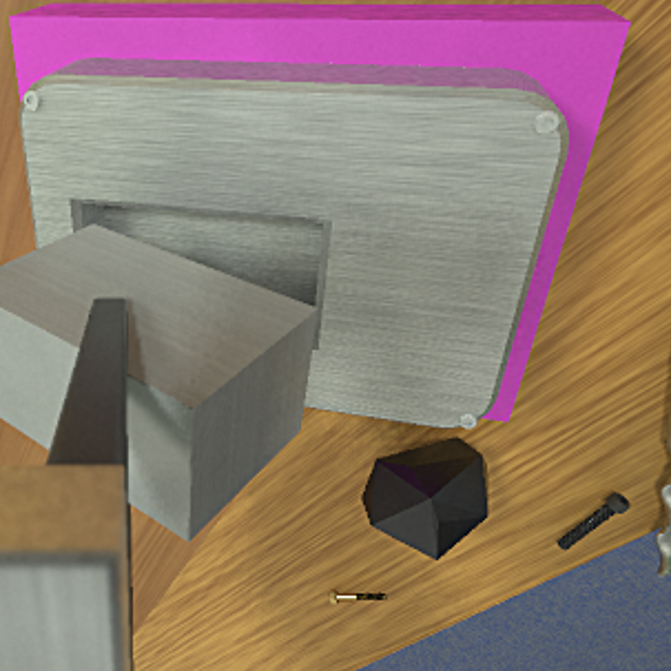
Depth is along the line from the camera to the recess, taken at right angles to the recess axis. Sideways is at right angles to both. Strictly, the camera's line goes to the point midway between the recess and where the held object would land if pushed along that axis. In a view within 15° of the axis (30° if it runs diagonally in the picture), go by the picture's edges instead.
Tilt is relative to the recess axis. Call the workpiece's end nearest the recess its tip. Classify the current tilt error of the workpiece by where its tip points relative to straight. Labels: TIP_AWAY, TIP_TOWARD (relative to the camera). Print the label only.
TIP_TOWARD
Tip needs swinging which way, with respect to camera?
Away from the camera.
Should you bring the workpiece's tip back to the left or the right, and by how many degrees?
The left, 21°
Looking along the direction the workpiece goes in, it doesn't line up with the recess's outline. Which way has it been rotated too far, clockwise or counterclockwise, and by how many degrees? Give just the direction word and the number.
clockwise 2
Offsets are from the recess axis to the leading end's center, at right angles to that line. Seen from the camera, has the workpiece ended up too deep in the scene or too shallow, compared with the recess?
Too shallow
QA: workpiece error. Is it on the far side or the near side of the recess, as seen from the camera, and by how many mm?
Near side, 2.0 mm
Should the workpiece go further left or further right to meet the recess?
left
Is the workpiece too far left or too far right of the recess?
right
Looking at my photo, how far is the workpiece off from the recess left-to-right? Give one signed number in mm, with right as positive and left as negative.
+4.6 mm
